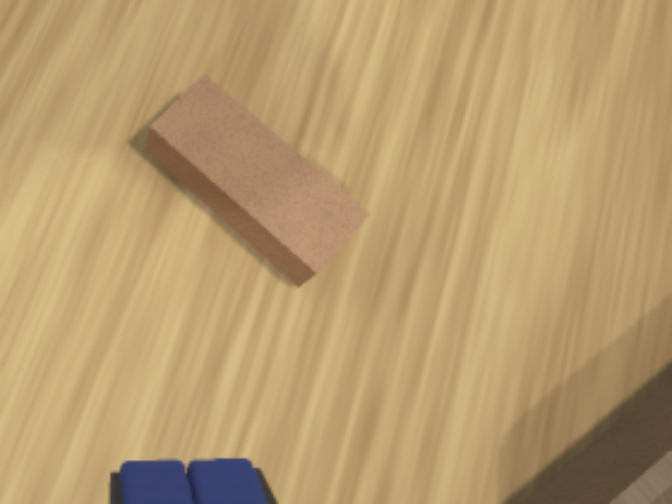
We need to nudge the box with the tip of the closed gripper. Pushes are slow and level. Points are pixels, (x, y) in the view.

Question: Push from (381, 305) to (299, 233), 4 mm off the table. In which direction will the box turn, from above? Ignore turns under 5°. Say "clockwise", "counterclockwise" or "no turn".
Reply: no turn
